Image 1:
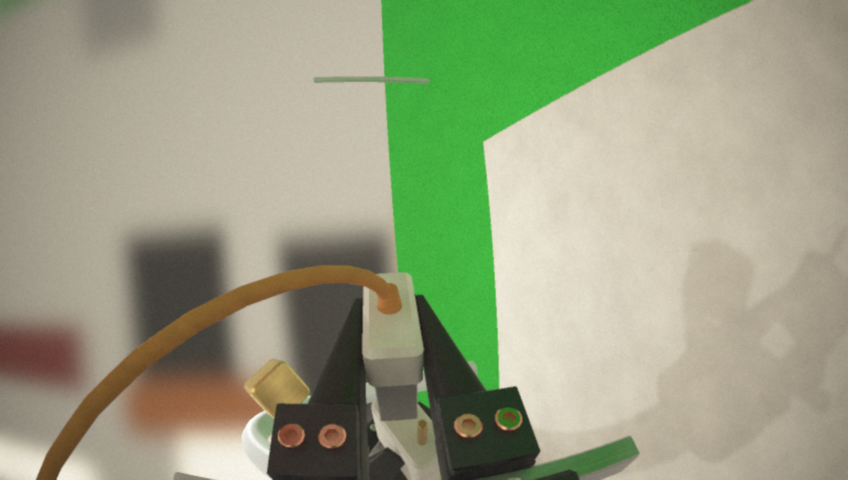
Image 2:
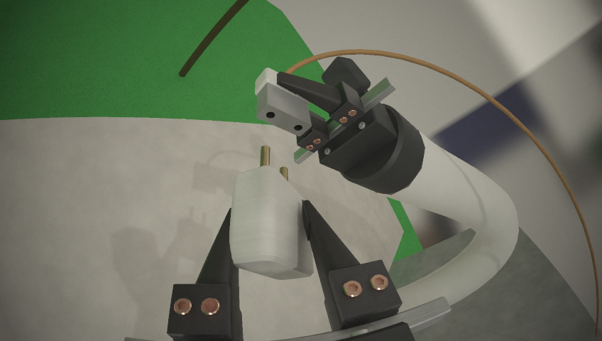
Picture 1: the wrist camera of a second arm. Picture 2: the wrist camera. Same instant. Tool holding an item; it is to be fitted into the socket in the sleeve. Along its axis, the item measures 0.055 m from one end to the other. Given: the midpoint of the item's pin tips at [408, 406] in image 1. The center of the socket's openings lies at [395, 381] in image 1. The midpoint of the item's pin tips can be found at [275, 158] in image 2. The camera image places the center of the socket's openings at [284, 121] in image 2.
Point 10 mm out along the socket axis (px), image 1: [397, 397]
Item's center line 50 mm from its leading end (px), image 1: [410, 450]
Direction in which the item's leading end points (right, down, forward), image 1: [0.02, -0.83, -0.55]
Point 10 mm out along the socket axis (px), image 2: [285, 135]
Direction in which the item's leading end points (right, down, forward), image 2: [-0.06, -0.82, 0.57]
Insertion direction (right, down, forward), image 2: [-0.11, -0.84, 0.54]
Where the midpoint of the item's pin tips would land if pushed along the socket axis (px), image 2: [273, 123]
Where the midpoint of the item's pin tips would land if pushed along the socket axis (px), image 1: [407, 369]
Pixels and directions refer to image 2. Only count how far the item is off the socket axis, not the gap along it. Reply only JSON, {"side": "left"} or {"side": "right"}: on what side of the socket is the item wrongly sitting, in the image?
{"side": "left"}
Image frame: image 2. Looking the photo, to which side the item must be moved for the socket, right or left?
Right
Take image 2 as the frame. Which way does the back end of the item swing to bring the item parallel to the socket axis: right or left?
Right
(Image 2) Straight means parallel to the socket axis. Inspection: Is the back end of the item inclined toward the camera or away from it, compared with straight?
The back end is inclined 2° toward the camera.
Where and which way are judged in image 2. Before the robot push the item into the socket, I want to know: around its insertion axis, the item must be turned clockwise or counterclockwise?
Counterclockwise
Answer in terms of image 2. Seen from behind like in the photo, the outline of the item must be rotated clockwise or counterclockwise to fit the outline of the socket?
counterclockwise
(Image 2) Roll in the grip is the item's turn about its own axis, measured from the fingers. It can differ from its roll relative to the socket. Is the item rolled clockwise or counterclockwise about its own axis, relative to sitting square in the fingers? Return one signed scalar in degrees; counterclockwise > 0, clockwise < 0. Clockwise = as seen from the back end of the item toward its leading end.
27
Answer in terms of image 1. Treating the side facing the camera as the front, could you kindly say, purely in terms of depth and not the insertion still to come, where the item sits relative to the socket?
Behind it
